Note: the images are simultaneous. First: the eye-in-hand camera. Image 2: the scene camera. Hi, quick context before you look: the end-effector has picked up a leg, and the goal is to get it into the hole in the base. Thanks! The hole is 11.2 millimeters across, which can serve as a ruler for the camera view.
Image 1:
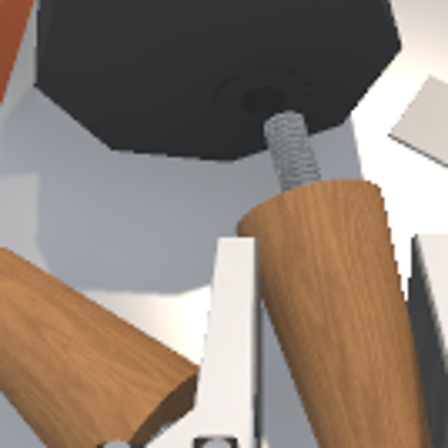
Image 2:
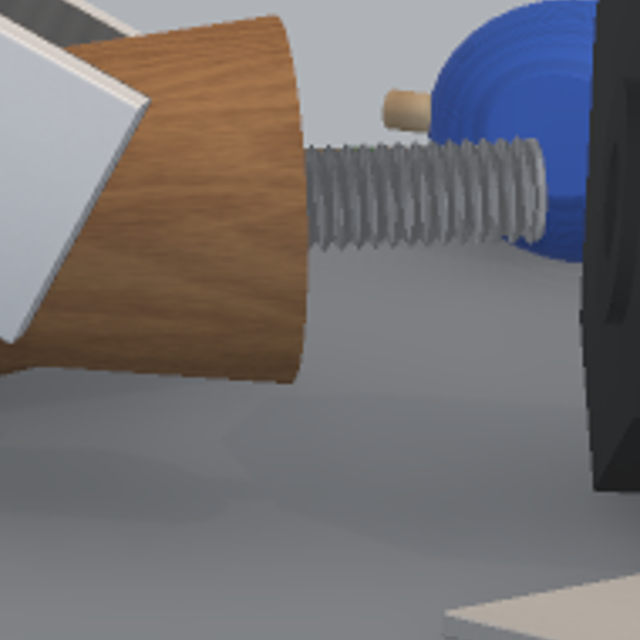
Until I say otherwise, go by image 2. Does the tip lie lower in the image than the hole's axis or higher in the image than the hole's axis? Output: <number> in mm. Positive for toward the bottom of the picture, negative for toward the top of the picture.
-0.5

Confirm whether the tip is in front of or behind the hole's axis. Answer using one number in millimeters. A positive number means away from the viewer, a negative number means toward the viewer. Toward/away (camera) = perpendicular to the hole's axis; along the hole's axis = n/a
-3.8

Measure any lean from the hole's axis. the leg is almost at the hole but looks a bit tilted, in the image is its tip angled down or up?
its tip is angled up.

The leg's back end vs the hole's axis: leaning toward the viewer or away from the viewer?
Toward

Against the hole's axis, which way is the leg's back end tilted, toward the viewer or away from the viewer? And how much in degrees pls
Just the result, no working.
Toward, 6°
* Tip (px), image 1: [282, 122]
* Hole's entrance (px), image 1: [263, 101]
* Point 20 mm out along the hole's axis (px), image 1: [273, 172]
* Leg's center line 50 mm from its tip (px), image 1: [343, 328]
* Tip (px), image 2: [537, 189]
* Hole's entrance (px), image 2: [611, 200]
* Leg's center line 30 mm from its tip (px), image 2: [214, 202]
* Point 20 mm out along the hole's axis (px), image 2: [397, 184]
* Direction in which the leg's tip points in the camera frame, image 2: [0.99, -0.05, 0.15]
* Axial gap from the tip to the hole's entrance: 7.3 mm
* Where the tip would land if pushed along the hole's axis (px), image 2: [615, 195]
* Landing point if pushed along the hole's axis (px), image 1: [278, 97]

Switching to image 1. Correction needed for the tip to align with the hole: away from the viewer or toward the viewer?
Away

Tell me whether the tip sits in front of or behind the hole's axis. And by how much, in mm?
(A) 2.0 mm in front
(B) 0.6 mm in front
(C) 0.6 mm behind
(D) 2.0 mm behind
B
